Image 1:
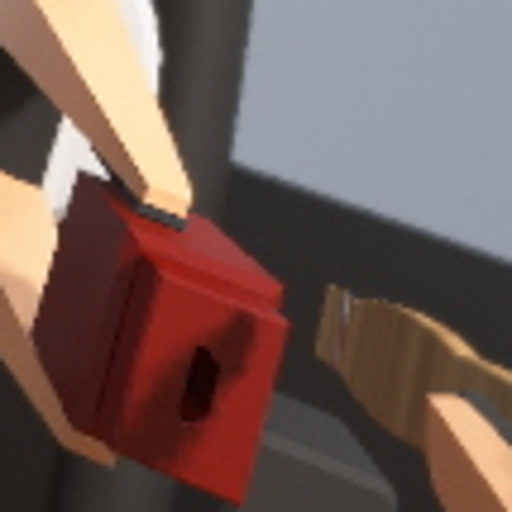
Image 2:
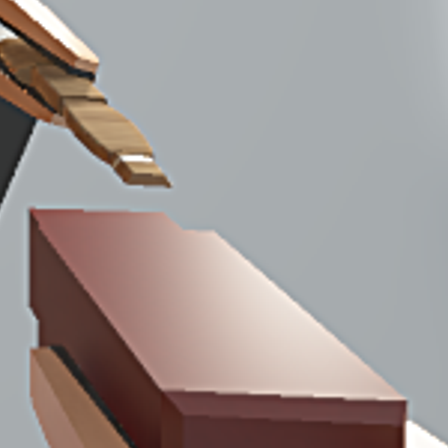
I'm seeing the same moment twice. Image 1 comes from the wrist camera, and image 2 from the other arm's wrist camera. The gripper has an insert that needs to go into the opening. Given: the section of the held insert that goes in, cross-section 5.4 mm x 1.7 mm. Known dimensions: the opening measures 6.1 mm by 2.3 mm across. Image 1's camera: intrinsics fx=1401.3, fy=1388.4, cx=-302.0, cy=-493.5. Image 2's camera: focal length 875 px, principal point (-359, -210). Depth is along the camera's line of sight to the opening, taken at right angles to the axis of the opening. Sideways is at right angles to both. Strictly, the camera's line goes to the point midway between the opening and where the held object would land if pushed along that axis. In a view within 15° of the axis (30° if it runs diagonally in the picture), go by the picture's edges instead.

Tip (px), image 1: (331, 322)
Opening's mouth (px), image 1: (200, 387)
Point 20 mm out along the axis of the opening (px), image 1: (276, 488)
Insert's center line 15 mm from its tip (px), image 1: (421, 382)
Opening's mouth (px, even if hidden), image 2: (94, 257)
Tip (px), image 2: (149, 180)
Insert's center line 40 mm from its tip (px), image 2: (42, 63)
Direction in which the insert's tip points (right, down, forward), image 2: [-0.13, 0.05, -0.99]
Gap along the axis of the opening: 8.3 mm
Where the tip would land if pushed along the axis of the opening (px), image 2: (185, 212)
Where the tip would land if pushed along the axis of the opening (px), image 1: (296, 291)

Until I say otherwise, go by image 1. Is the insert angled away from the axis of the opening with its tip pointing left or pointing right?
Left

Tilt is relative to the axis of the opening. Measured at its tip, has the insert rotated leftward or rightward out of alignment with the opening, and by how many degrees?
Leftward, 3.6°

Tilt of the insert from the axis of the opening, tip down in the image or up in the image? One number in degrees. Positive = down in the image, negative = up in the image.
1.8

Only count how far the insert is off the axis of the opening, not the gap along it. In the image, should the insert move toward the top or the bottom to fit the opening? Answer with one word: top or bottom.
bottom

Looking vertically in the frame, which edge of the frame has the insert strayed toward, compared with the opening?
The top edge

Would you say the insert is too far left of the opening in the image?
No

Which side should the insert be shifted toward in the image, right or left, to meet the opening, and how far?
Left, 8.7 mm
